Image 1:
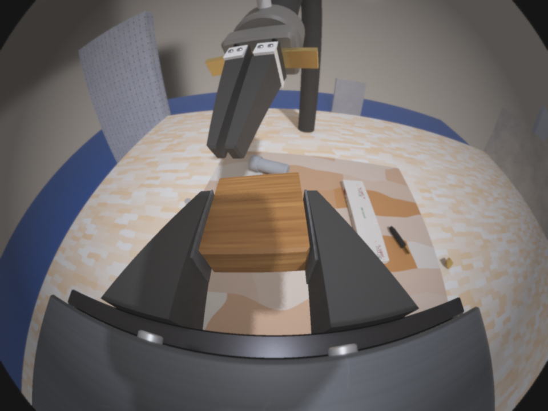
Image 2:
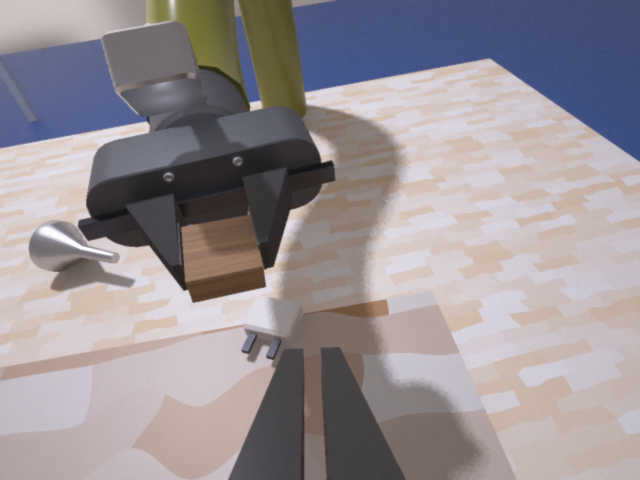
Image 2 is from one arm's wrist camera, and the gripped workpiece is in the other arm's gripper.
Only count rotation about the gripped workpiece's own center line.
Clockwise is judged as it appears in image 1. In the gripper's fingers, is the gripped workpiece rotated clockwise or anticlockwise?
Anticlockwise
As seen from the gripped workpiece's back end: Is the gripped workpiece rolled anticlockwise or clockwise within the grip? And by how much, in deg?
4.9 deg anticlockwise
